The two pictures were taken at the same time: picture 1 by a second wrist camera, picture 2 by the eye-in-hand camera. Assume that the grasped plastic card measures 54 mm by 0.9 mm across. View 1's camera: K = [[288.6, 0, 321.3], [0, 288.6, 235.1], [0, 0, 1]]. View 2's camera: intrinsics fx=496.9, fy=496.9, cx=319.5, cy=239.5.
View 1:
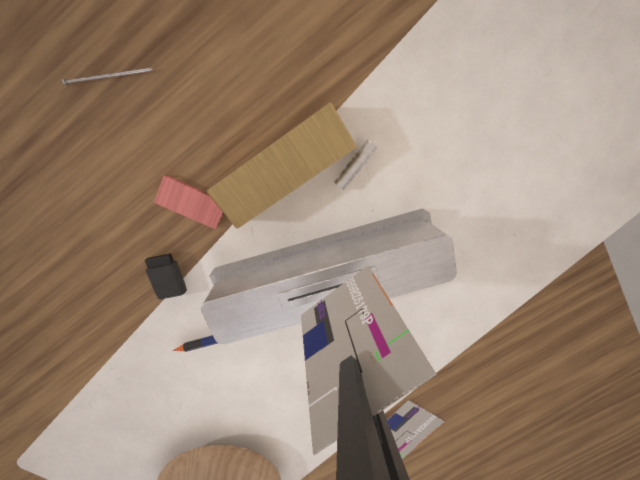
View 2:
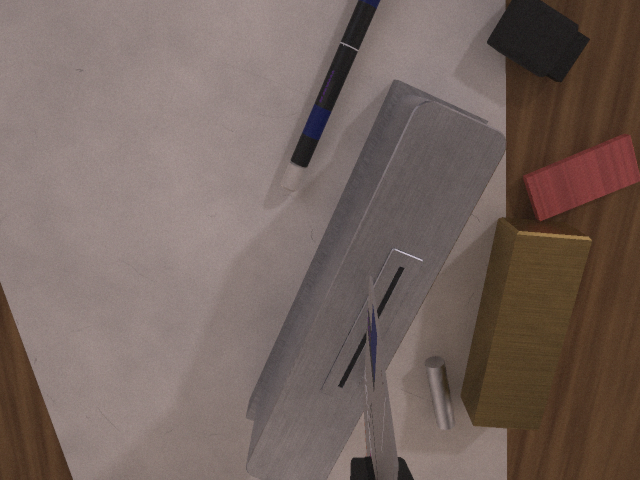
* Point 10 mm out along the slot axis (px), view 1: x=330, y=297
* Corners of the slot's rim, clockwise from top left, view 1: x=288, y=299, x=369, y=276, x=369, y=278, x=289, y=301
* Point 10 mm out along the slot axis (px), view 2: x=372, y=344

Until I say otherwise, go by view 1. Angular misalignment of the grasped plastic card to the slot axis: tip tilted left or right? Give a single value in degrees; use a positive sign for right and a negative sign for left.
-2
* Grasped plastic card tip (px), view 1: x=334, y=290
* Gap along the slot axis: 0.38 cm
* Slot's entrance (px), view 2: x=369, y=330
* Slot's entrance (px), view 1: x=328, y=289
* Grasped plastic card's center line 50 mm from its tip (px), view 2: x=376, y=440

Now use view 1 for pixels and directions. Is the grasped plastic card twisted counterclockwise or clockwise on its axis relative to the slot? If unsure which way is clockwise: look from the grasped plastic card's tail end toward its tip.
Counterclockwise
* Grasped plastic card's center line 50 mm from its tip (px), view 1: x=351, y=345

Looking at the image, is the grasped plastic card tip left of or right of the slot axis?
Right
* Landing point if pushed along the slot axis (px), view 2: x=366, y=336
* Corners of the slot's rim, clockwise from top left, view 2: x=399, y=267, x=404, y=269, x=343, y=387, x=338, y=385

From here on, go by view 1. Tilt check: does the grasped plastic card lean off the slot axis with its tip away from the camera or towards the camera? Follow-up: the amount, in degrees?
Towards, 2°
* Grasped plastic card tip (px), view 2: x=367, y=342
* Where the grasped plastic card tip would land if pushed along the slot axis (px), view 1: x=333, y=287
